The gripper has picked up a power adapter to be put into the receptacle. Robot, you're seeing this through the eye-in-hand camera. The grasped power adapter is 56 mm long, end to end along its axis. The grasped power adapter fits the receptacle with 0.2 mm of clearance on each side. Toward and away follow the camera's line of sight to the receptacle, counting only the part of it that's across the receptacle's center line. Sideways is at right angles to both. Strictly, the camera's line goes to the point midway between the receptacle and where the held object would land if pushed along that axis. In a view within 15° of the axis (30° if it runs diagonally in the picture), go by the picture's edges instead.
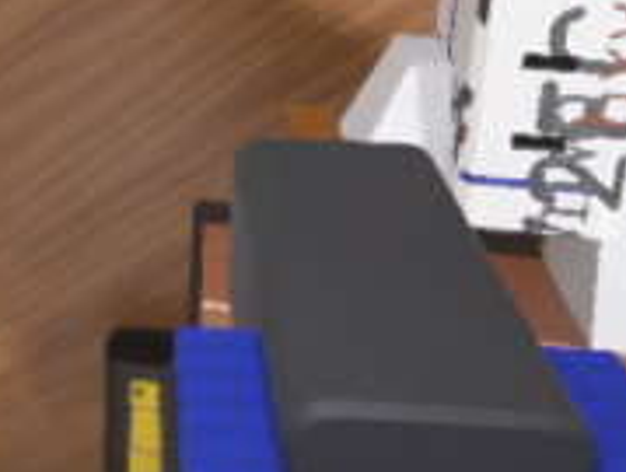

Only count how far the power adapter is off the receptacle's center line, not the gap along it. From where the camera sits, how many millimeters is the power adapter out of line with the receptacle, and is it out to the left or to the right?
32.6 mm, to the left

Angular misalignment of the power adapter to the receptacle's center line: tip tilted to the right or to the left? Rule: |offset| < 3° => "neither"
Left

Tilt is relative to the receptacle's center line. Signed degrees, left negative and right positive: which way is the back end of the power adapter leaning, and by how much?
+6°

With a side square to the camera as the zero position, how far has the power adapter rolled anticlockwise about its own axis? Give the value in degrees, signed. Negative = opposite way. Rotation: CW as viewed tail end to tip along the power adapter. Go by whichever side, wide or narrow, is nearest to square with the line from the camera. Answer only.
-19
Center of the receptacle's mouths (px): [544, 103]
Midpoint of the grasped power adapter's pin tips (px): [302, 151]
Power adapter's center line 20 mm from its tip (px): [333, 245]
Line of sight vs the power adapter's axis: 32°
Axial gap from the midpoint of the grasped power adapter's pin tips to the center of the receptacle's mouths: 12.7 mm
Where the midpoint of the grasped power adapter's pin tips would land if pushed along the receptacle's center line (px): [296, 104]
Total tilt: 6°
